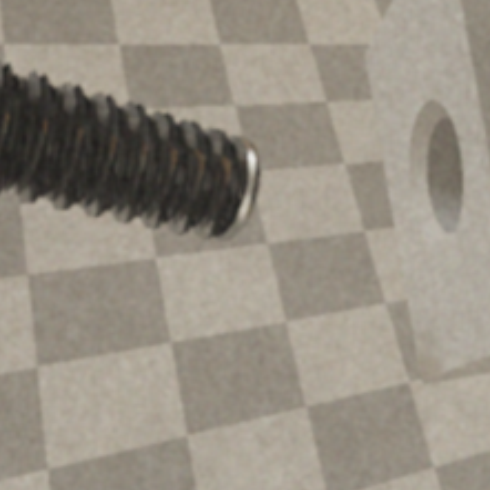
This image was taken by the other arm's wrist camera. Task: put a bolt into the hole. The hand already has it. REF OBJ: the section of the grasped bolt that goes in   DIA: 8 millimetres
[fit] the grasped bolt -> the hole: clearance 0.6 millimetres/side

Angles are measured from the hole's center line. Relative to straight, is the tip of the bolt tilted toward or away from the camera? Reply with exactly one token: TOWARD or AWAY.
AWAY
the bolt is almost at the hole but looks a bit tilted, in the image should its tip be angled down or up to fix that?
its tip should be angled up.
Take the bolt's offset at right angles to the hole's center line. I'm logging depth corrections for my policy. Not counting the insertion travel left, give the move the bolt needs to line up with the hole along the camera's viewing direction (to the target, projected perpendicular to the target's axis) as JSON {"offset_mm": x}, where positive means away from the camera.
{"offset_mm": -4.3}
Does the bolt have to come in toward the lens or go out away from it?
in
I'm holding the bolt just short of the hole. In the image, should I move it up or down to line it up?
up
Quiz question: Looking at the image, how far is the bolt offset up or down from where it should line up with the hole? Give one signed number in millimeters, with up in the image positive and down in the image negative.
-1.5 mm
